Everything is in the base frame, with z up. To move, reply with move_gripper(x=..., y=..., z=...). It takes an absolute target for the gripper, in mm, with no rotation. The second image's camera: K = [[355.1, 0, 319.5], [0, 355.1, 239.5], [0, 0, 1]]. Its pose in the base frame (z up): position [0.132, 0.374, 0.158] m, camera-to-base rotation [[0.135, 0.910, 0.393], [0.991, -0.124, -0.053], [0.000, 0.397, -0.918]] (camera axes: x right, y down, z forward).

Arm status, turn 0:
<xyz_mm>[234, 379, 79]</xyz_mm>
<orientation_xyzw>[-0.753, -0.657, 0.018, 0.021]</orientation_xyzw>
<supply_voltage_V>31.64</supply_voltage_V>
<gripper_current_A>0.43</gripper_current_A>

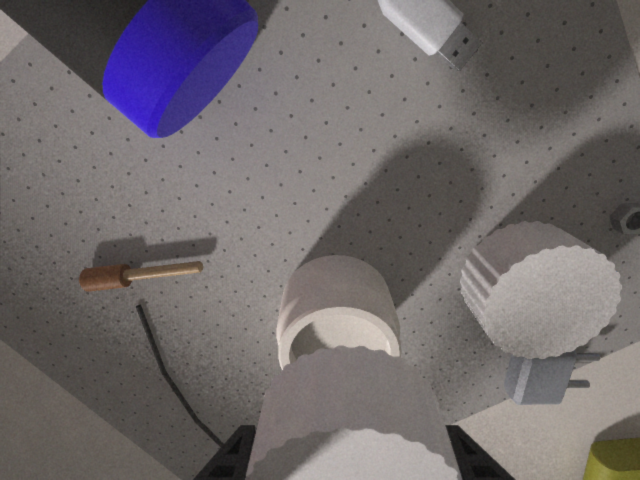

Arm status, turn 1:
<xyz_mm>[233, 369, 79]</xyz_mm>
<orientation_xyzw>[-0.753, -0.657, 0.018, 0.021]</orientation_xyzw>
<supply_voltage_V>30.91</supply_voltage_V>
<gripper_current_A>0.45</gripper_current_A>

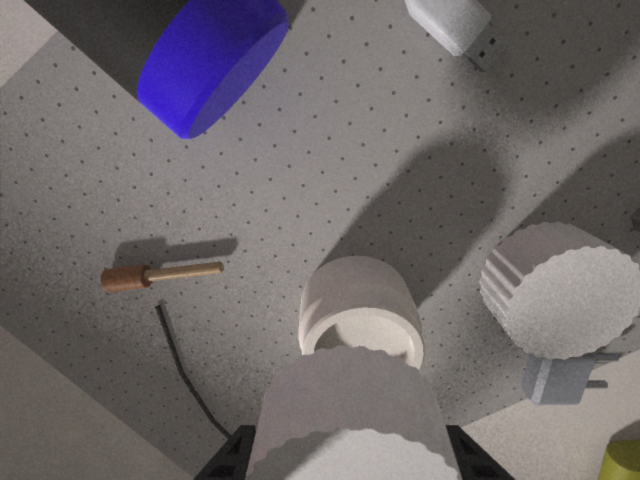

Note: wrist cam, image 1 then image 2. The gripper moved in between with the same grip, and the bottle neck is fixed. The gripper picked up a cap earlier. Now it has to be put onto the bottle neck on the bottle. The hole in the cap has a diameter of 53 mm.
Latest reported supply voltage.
30.91 V
